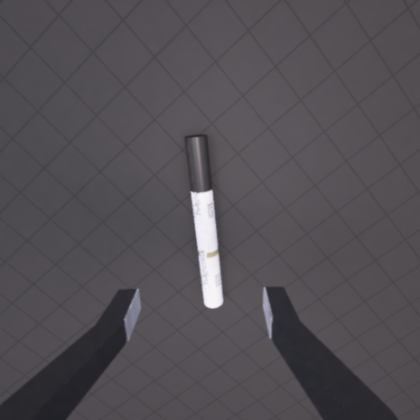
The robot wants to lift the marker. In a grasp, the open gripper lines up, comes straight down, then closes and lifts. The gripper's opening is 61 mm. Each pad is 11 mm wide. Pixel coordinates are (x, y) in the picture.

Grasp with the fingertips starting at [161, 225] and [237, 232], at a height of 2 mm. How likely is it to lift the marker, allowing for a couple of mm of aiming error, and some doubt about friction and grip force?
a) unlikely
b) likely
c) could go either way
b
